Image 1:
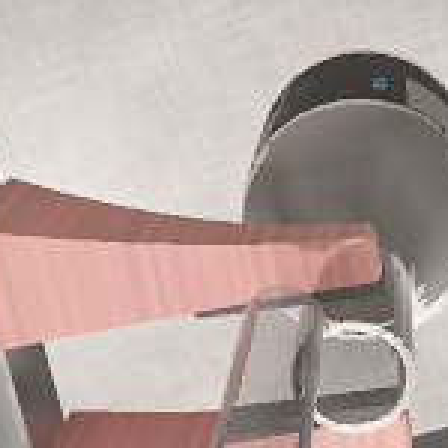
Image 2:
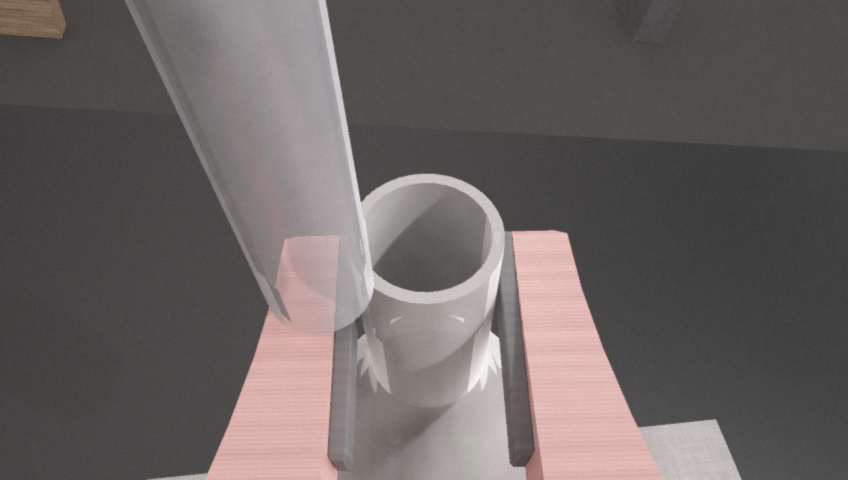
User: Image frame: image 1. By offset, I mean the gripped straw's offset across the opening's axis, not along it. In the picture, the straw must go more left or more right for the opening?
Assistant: More right
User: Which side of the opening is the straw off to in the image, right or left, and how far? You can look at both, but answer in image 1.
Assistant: Left, 10.2 mm
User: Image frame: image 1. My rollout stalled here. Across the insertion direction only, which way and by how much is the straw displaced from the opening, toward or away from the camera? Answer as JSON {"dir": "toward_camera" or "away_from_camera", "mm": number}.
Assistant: {"dir": "toward_camera", "mm": 8.3}
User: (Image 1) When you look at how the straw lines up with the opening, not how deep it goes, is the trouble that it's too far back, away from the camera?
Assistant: No
